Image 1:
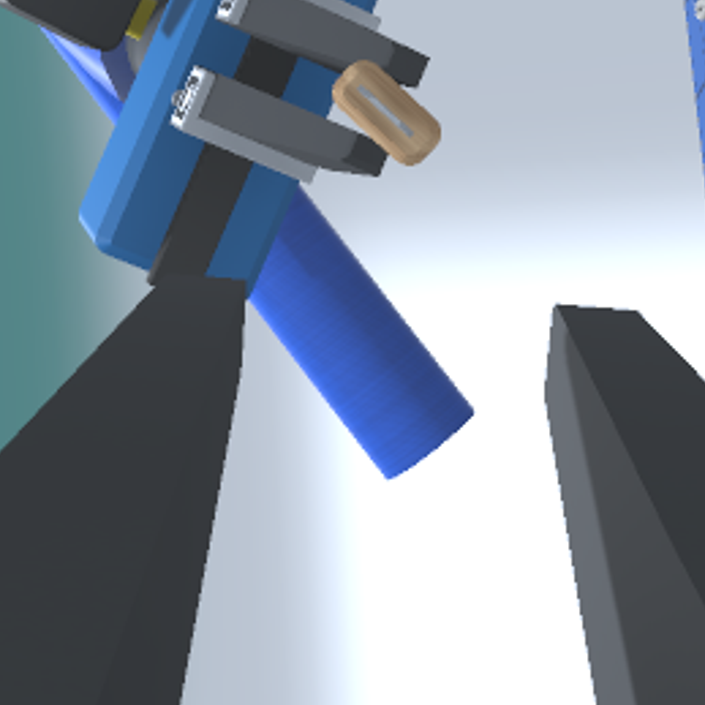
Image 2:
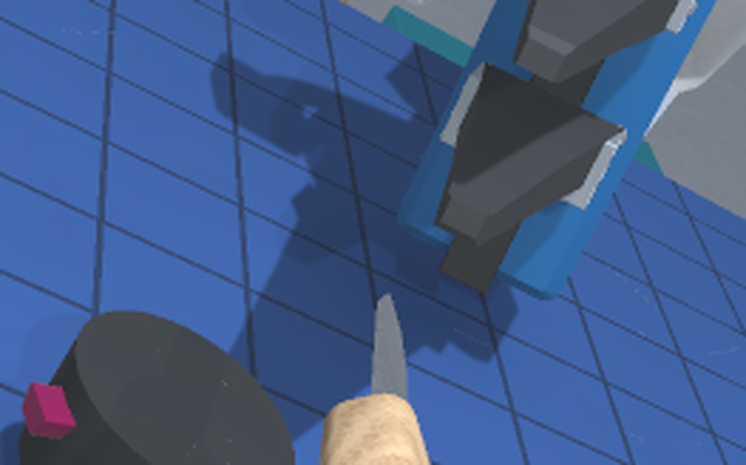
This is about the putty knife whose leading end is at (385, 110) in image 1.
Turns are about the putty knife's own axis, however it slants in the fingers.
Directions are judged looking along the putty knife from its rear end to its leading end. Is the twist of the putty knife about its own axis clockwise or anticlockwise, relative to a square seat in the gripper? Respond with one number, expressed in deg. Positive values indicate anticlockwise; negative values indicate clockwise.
19
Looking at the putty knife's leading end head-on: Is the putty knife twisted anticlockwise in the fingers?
no
